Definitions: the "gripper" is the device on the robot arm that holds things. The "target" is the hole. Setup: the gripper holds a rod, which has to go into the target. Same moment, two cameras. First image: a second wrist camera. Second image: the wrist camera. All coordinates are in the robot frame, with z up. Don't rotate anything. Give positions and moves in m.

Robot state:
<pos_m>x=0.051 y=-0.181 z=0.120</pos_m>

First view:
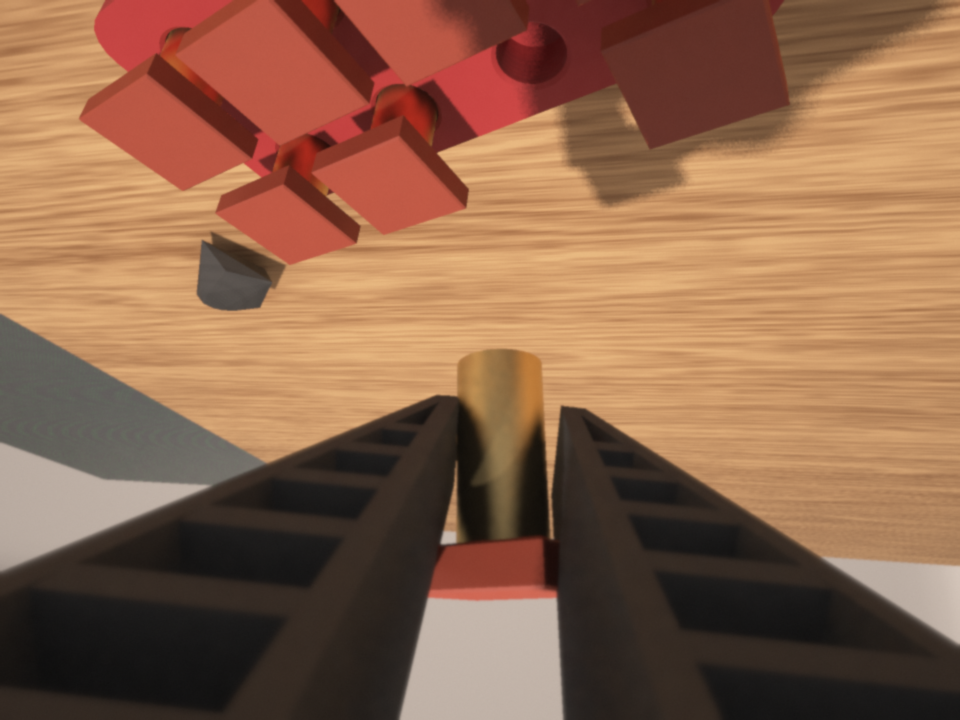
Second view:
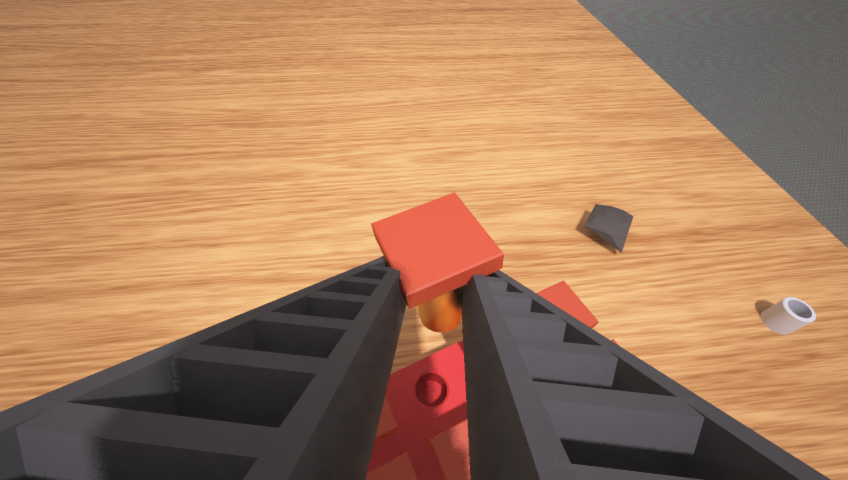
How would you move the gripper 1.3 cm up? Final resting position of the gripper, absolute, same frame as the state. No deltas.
x=0.051 y=-0.181 z=0.133

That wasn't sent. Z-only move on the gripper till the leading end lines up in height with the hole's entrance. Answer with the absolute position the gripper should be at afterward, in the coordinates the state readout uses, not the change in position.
x=0.051 y=-0.181 z=0.042
